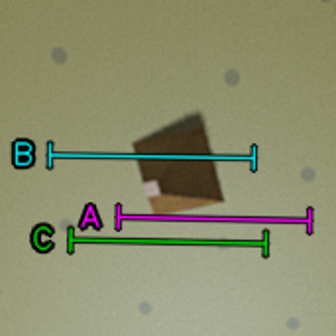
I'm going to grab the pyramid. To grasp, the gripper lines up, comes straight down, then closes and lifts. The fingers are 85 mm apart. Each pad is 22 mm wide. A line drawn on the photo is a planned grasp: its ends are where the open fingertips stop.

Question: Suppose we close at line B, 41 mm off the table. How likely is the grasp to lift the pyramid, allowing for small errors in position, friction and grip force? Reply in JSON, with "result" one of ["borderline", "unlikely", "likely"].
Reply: {"result": "likely"}
